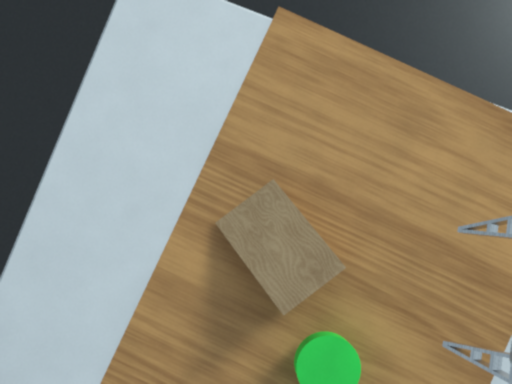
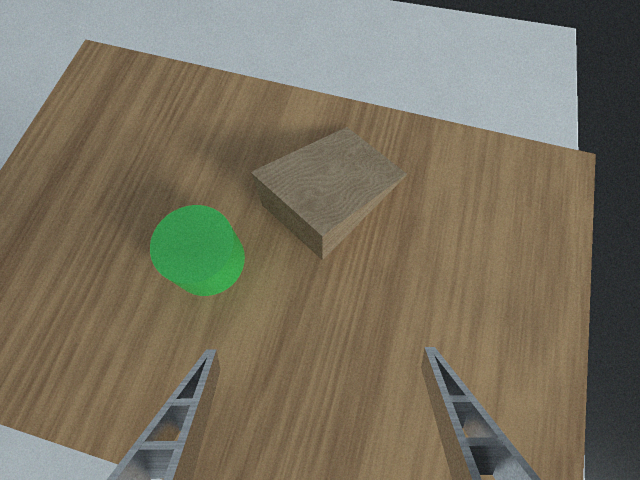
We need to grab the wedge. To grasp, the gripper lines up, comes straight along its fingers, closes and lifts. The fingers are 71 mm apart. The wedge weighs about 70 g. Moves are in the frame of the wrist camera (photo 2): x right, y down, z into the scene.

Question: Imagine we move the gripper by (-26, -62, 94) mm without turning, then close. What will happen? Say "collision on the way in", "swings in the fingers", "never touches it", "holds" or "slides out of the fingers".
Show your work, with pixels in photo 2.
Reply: Open fingertips: (217, 206) and (336, 205)
Their height above the table: 30 mm
Way in: a finger hits the wedge at (338, 224).
Answer: collision on the way in
